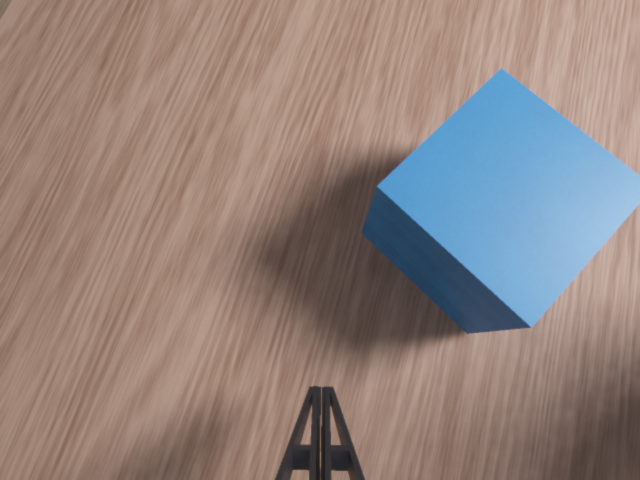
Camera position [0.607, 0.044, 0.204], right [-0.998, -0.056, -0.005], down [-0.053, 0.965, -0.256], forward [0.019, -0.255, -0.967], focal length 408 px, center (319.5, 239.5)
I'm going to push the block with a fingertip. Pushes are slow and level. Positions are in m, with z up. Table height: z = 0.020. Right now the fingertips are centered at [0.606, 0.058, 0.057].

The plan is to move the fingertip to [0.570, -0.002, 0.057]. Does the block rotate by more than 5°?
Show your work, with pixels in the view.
The push goes from [321, 390] to [427, 226].
In the view, it goes mostly up.
The center of mass is at [482, 213]. Projected to the push's height, it's at [490, 206].
The push's line passes left of the center of mass.
Pushing up, left of the center of mass, turns it clockwise.
Answer: Yes
